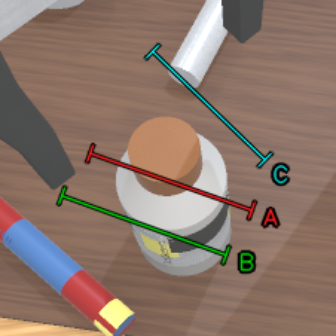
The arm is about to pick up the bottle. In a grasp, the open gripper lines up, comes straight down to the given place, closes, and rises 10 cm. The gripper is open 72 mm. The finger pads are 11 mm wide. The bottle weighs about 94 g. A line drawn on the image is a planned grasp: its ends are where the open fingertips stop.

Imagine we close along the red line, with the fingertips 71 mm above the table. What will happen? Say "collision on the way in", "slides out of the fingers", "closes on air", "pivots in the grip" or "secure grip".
secure grip
